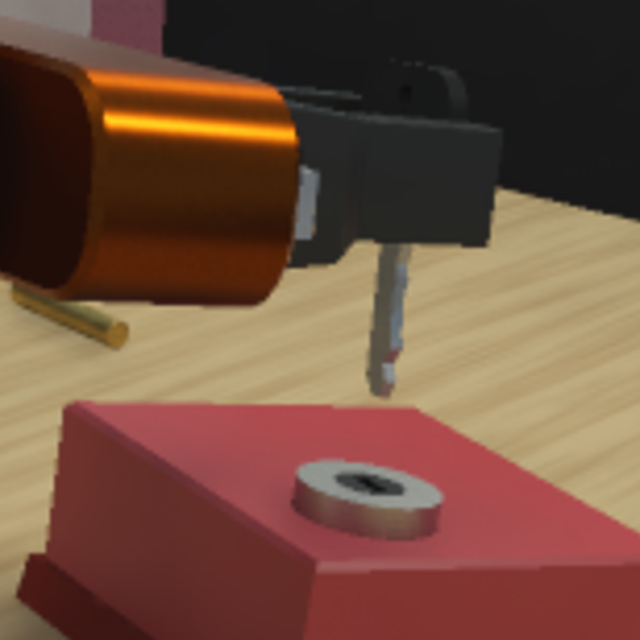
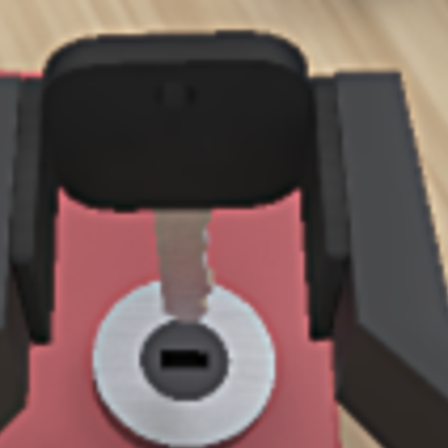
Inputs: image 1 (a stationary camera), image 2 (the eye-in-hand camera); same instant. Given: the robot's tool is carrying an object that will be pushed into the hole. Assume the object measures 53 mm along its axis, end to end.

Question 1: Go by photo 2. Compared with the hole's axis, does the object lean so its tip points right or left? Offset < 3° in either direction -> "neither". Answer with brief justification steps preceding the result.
Tip at [189, 314]
50 mm back along its center line: [174, 69]
If it were straight, that would be at [239, 72]
The difference has a component of 64.3 px left
At about 10.75 px/mm, that's 64.3 / 10.75 = 6.0 mm
Its back end leans asin(6.0 / 50) = 7° that way, so its tip points right
Final answer: Right
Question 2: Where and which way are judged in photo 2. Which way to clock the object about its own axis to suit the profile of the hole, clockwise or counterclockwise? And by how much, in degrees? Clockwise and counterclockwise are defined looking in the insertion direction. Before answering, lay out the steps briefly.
Across its tip, its midline runs from [182, 314] to [197, 314]
Matched to the hole, that would run from [182, 314] to [197, 314]
So it's rolled about 0°
Final answer: 0°
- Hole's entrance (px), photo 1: [370, 484]
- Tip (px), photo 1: [380, 396]
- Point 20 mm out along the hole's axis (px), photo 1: [390, 369]
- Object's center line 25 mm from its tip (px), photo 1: [397, 244]
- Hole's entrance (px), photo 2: [184, 360]
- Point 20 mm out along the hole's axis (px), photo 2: [199, 293]
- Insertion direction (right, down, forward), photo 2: [-0.08, 0.51, 0.86]
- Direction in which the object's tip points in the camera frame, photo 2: [0.04, 0.51, 0.86]
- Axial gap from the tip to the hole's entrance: 15.2 mm
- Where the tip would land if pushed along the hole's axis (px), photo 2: [179, 363]
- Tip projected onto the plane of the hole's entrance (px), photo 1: [365, 483]
